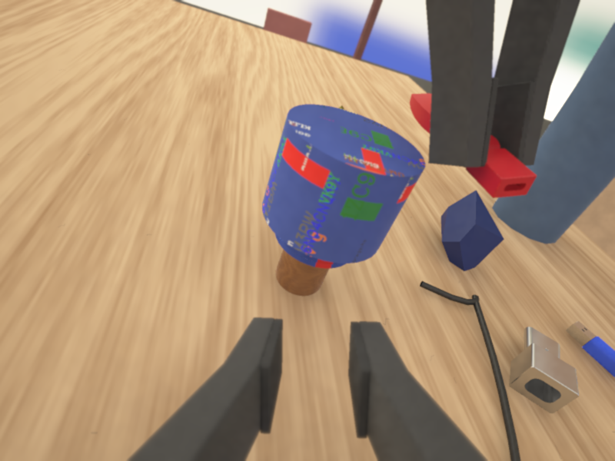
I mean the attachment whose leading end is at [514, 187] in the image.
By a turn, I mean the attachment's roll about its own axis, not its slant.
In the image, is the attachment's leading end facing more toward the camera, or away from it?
toward

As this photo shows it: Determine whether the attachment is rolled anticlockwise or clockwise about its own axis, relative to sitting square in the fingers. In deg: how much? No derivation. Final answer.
9.0° anticlockwise

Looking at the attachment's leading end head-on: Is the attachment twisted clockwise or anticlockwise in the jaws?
anticlockwise

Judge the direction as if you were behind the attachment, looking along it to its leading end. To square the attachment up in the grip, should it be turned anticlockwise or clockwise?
anticlockwise
